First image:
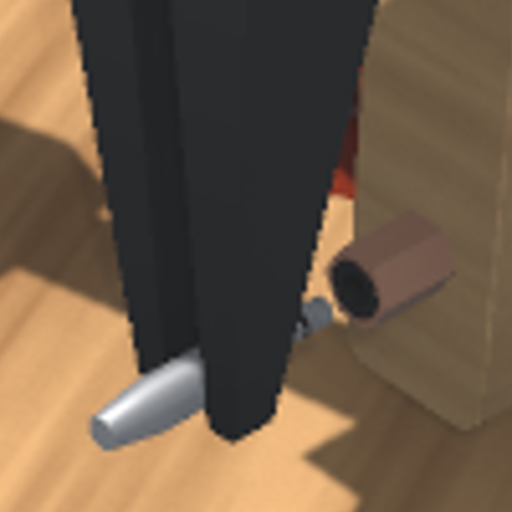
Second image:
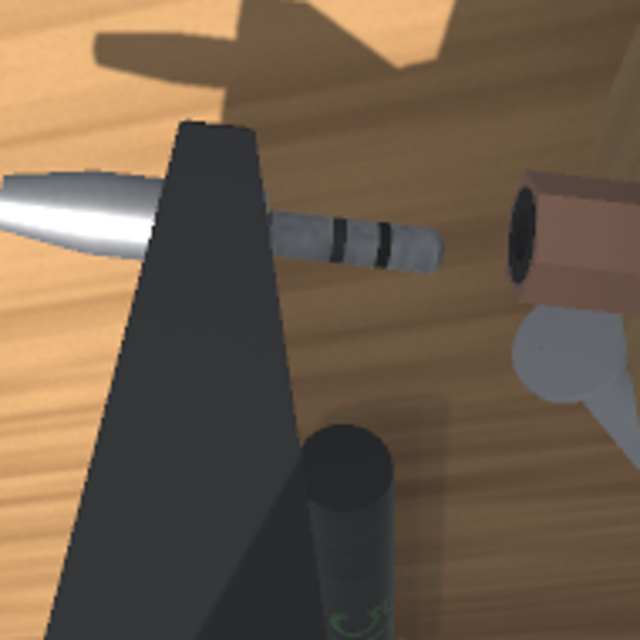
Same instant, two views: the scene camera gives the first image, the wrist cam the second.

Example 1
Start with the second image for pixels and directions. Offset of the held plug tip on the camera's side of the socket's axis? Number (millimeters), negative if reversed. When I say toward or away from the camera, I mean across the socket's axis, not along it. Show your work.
The second image: tip at [440, 252], socket at [522, 235]
The first image: tip at [326, 307], socket at [355, 289]
Let g be the gap along the axis, d the offset away from the second image's camera, and s the offset downward in the second image
s ≈ 2.0 mm
In the second image it looks 6.0 mm out along the axis: 0.97 g + 0.25 d = 6.0
In the first image it looks 0.2 mm across the axis (down is positive): 1.0 d - 0.06 s = 0.2
Solving: g = 6.1 mm, d = 0.3 mm
Answer: -0.3
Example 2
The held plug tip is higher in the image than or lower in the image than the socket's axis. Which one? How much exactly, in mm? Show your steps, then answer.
Tip at [440, 252], socket at [522, 235]
Gap along the axis ≈ 6.1 mm
Pushed straight in, it lands at [518, 261]
Its miss has a component of 25.9 px down in the image
Scale that way ≈ 12.92 px/mm
Offset = 25.9 / 12.92 = 2.0 mm
Answer: Lower, 2.0 mm
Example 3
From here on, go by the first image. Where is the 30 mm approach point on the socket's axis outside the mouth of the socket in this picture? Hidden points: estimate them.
[162, 397]
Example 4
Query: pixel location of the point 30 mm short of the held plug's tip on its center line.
[130, 417]
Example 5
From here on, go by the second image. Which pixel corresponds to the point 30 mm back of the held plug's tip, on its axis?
[57, 208]
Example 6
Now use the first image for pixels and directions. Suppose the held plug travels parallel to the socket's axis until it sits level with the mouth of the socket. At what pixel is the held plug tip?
[364, 286]
